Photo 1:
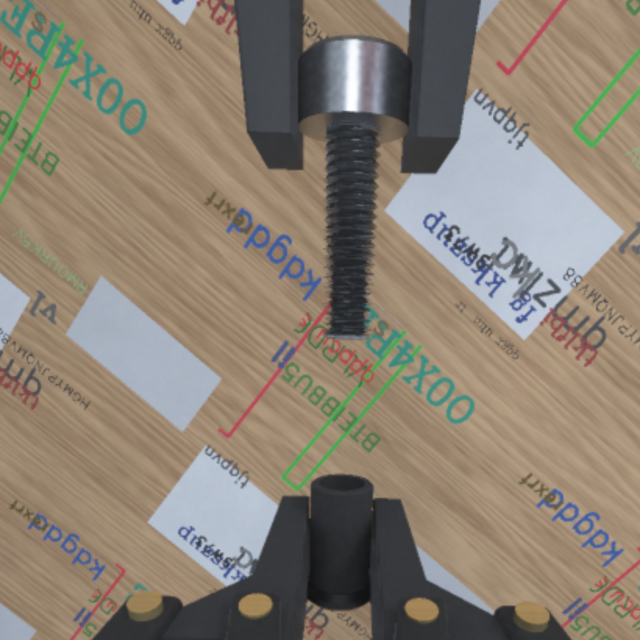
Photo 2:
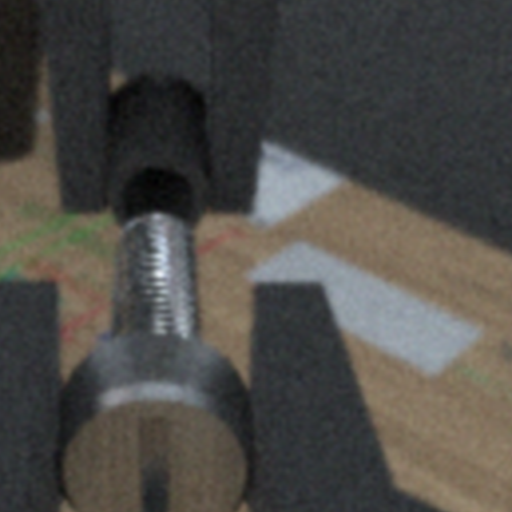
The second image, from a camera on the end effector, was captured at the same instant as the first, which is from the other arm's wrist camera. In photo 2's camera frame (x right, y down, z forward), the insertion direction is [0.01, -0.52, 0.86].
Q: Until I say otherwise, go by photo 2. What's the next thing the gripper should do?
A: Shift the grasped bolt 0.0077 m further from the camera. Then guide it straight in.
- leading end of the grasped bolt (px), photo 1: [347, 338]
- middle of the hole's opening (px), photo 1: [342, 482]
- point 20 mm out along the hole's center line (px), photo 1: [345, 374]
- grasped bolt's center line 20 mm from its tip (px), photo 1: [351, 192]
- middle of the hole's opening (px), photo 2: [157, 200]
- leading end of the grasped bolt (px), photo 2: [156, 248]
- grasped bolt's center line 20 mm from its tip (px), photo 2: [155, 360]
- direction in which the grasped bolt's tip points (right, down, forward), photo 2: [0.01, -0.52, 0.86]
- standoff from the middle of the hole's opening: 0.0265 m
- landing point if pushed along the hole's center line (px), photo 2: [157, 138]
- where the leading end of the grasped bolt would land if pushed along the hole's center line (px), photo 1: [342, 497]
